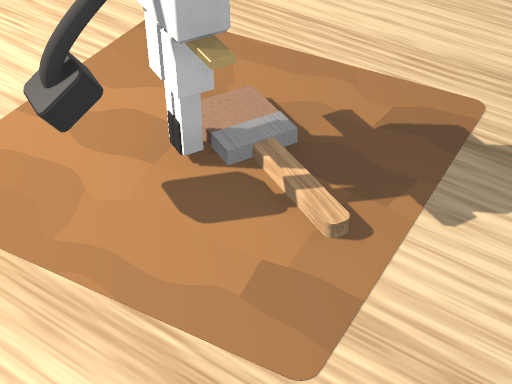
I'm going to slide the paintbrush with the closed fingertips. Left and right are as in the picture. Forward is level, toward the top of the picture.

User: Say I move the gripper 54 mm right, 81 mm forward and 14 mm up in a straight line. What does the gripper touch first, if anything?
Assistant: The paintbrush
